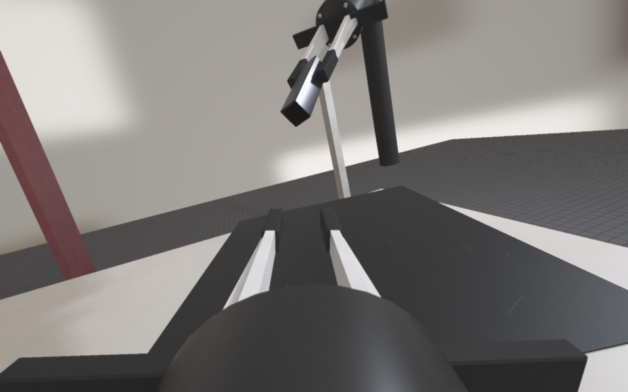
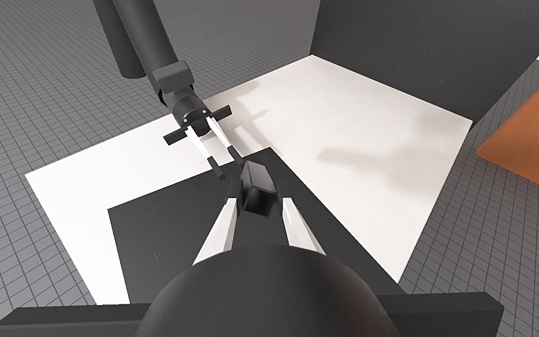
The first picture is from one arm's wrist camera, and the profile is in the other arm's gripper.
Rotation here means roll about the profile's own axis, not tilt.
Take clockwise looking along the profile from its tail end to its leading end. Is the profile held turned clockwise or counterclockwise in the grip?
Clockwise
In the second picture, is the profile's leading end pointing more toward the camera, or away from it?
Away
